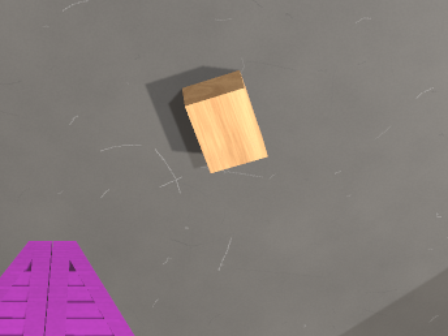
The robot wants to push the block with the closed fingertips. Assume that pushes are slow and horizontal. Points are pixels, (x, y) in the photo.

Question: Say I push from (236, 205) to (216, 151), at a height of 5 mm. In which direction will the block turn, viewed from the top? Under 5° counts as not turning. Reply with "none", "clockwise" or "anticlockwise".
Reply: clockwise
